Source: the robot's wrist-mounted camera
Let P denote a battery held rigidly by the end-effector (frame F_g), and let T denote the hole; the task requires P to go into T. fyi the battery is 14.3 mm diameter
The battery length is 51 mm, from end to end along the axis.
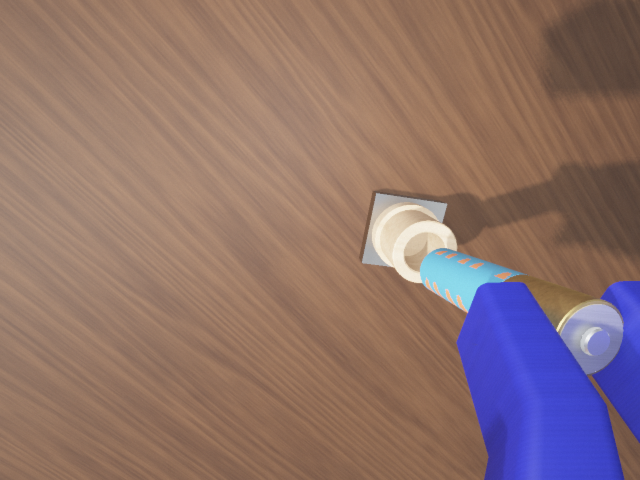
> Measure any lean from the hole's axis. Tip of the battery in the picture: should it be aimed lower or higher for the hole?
higher
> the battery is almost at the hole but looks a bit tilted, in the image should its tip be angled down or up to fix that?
its tip should be angled up.
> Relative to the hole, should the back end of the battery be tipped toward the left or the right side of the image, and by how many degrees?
Toward the left side, 6 degrees
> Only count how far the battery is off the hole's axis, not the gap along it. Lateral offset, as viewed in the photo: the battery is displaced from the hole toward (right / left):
Left
